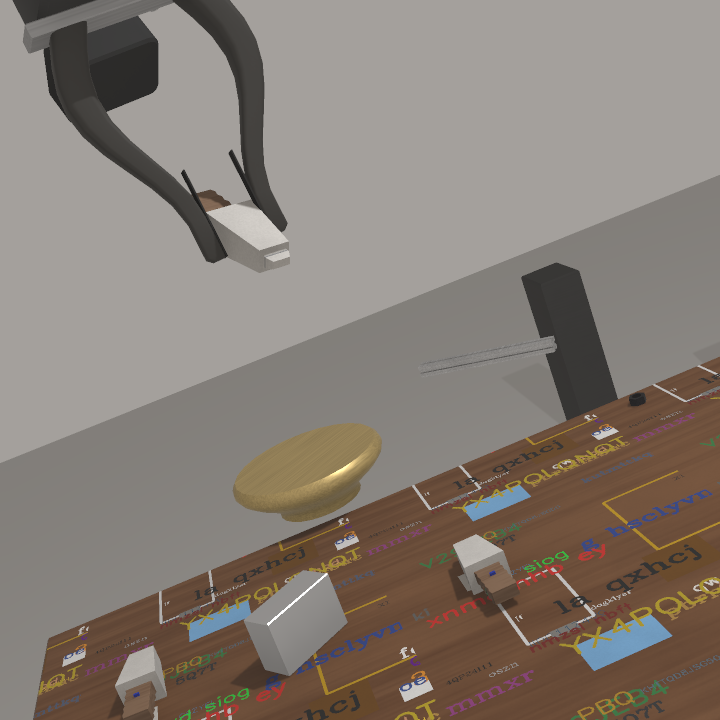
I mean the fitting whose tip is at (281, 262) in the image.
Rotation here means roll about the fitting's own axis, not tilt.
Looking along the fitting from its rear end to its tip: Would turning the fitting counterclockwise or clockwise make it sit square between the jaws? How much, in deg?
clockwise, 11 degrees
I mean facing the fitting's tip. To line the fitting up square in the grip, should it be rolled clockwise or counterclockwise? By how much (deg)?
counterclockwise, 11 degrees
